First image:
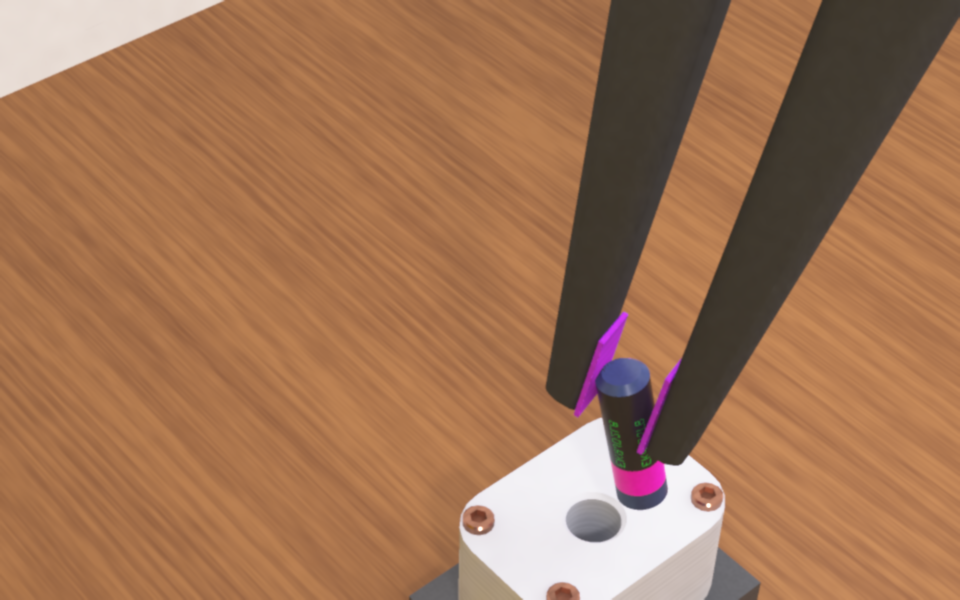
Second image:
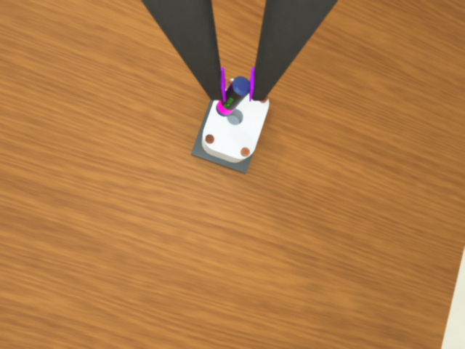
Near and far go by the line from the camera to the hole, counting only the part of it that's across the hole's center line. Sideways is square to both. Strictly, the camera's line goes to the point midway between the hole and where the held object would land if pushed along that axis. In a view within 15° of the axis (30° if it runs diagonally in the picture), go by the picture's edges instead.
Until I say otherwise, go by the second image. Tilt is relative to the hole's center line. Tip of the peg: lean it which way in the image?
Right
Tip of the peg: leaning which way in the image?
Left
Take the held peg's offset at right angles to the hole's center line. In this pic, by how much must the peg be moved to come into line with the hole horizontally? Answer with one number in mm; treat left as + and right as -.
-8.8 mm
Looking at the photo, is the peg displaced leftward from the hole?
Yes
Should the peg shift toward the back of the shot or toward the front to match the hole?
Toward the back
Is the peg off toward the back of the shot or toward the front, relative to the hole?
Toward the front
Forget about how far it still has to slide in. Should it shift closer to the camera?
No
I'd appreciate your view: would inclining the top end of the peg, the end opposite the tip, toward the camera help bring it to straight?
Yes
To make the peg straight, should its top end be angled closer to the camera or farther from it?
It should be angled closer to the camera.
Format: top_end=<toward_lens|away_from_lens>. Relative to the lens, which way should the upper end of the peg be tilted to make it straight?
top_end=toward_lens
